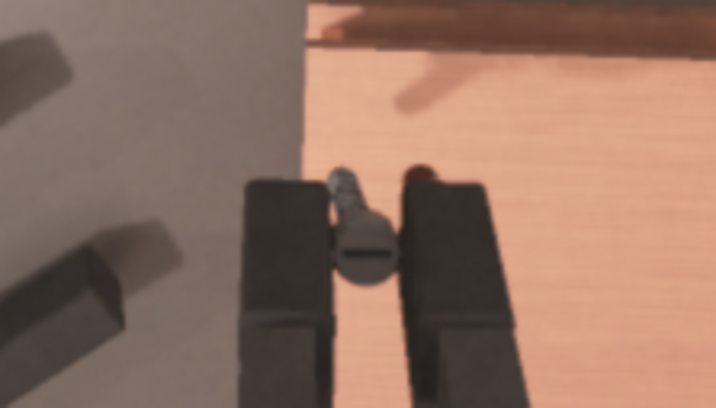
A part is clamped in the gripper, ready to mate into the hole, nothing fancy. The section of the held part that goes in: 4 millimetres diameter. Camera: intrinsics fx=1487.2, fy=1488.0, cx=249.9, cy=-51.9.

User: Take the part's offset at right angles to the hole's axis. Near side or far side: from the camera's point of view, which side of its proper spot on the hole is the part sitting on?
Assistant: Near side

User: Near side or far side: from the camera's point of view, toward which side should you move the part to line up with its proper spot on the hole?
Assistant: Far side

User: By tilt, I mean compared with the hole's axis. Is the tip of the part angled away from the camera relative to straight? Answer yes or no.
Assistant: yes

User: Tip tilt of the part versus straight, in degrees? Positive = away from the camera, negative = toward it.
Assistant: +10°

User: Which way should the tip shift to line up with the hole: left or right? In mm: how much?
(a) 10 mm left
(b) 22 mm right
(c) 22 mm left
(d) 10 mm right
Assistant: d

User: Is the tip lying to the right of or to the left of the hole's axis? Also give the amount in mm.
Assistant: left, 10 mm

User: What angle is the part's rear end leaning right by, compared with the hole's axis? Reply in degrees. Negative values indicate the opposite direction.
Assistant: 5

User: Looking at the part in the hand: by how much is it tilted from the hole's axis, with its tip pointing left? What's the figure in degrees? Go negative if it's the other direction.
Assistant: 5
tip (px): (341, 180)
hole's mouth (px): (420, 181)
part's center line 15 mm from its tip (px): (353, 214)
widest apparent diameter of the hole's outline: 35 px
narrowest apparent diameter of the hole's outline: 32 px
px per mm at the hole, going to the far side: 6.7
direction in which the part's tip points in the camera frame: [-0.03, -0.11, 0.99]

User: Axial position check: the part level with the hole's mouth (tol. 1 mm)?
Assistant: no
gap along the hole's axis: 15 mm
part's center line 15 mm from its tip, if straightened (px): (343, 237)
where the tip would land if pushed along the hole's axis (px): (340, 130)
